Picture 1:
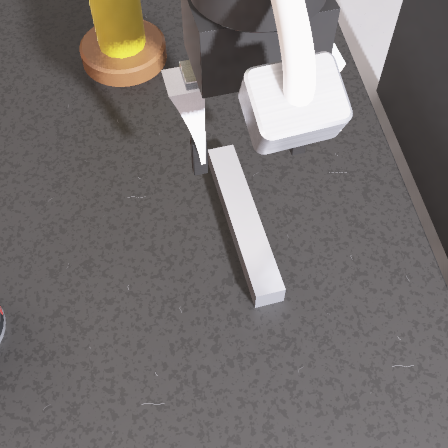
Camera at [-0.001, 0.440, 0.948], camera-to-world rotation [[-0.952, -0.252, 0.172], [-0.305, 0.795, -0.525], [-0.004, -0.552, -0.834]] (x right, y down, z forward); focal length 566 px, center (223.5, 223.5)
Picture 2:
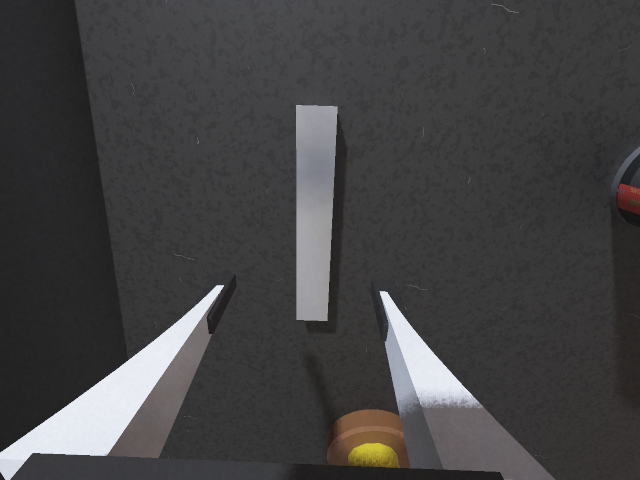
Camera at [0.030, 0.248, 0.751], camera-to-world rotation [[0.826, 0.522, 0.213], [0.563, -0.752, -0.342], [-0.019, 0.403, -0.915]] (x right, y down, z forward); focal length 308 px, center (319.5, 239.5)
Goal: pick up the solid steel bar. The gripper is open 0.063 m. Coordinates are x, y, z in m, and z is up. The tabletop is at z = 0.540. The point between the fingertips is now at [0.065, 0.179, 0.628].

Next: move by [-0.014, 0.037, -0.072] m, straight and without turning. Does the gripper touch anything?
No

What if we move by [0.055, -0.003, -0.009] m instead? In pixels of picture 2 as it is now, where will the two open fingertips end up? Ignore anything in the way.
[328, 325] and [446, 329]

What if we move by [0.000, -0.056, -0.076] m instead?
[228, 280] and [311, 283]

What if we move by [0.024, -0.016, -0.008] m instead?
[265, 315] and [385, 320]

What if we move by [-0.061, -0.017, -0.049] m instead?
[153, 206] and [260, 210]

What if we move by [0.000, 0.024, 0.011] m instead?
[256, 252] and [410, 258]

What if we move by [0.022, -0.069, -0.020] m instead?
[224, 359] and [326, 363]

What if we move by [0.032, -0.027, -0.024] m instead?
[273, 317] and [379, 321]
